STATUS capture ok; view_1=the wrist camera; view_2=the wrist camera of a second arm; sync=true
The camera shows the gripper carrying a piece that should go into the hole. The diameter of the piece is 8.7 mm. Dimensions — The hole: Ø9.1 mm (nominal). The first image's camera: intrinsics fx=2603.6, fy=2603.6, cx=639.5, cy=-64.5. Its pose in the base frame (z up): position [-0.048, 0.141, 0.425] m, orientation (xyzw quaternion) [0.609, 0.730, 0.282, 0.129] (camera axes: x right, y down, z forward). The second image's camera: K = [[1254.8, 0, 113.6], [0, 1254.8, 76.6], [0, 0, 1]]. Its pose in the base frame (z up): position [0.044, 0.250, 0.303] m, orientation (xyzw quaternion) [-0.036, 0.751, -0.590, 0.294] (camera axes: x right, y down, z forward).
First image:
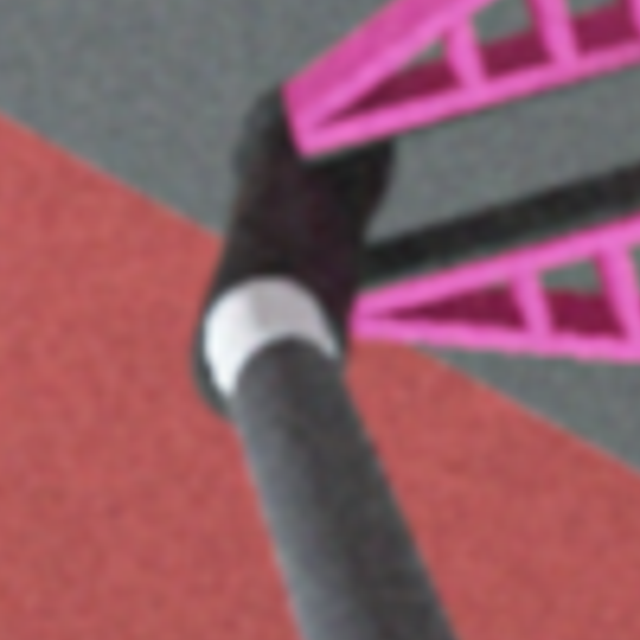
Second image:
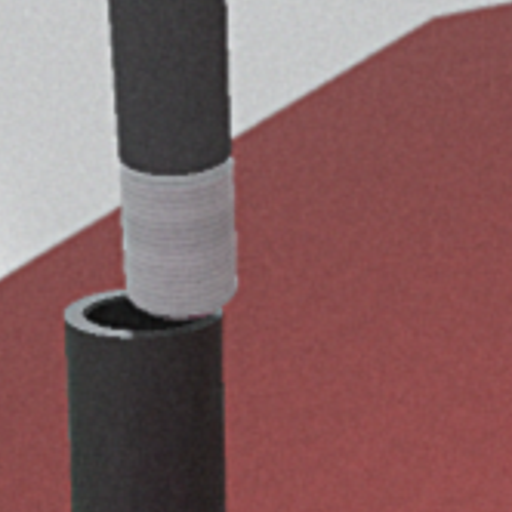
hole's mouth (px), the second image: (143, 311)
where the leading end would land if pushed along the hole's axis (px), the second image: (182, 313)
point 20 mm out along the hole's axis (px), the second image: (136, 62)
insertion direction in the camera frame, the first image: [-0.05, -0.24, 0.97]
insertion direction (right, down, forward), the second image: [0.03, 0.99, 0.12]
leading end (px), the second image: (182, 298)
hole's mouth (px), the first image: (268, 360)
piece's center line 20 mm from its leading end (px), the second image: (170, 59)
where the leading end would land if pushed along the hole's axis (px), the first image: (265, 323)
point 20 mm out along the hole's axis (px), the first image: (242, 472)

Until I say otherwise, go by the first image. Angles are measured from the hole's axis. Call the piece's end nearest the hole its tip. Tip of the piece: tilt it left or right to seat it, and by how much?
Right by 12.2°
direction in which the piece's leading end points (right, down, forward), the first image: [-0.27, -0.21, 0.94]

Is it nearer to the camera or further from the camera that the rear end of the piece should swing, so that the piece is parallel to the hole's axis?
further

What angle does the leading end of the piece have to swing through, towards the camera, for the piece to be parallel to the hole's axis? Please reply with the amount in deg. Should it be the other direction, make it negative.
4.7
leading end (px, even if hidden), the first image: (264, 329)

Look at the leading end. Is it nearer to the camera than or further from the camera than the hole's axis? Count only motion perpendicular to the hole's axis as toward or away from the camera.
nearer
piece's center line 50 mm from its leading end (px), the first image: (372, 621)

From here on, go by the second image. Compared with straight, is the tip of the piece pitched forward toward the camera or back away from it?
The tip is pitched back away from the camera.

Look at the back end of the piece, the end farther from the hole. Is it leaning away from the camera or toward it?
Toward it

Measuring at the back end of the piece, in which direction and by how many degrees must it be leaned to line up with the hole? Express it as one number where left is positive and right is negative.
-1.5°

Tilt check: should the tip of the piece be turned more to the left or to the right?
left

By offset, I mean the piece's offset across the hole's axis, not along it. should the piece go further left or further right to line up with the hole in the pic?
further left

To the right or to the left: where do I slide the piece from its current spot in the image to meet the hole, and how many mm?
To the left, 3.1 mm
